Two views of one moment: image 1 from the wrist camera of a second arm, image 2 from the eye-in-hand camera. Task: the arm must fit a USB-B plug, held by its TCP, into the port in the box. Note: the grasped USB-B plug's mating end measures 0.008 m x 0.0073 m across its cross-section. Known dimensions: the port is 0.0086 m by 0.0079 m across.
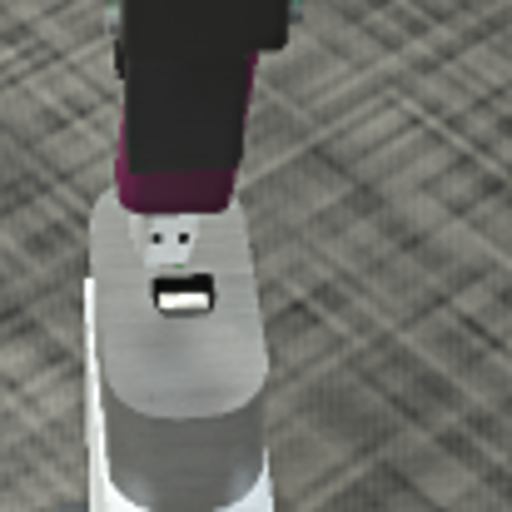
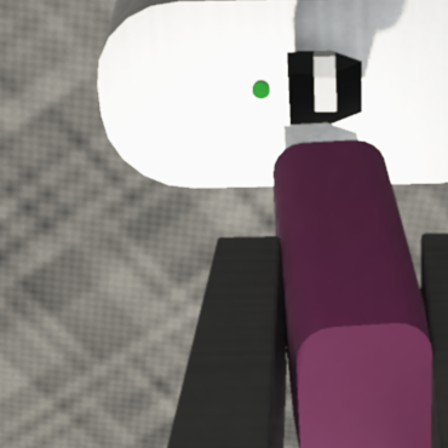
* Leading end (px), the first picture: (163, 244)
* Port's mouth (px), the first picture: (184, 296)
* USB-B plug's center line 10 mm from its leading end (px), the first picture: (170, 196)
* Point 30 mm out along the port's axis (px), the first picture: (186, 137)
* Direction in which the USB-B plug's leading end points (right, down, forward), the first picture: [-0.15, 0.68, 0.72]
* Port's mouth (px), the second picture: (325, 87)
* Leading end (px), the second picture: (321, 159)
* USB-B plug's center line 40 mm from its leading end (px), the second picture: (358, 368)
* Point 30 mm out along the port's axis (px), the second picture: (324, 242)
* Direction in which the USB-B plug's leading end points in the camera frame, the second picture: [-0.09, -0.51, 0.86]
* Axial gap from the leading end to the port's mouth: 10.0 mm
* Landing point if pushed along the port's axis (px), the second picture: (321, 112)
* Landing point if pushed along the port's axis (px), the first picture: (162, 295)
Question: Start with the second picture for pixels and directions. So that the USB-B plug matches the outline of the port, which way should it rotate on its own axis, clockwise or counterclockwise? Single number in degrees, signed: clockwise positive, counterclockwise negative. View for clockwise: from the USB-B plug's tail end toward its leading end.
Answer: 0
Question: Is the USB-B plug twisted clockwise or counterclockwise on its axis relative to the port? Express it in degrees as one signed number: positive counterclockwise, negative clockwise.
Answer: 0
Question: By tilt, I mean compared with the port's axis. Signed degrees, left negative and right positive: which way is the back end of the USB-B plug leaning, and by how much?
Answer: +4°
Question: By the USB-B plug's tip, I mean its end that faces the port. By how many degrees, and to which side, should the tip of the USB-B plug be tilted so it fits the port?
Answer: 4° to the right
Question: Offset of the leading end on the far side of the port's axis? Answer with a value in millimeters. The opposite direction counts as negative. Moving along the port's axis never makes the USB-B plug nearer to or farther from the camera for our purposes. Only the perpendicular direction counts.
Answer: 2.9
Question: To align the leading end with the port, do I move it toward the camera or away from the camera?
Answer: Toward
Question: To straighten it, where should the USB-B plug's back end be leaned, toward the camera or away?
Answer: It should be leaned away from the camera.
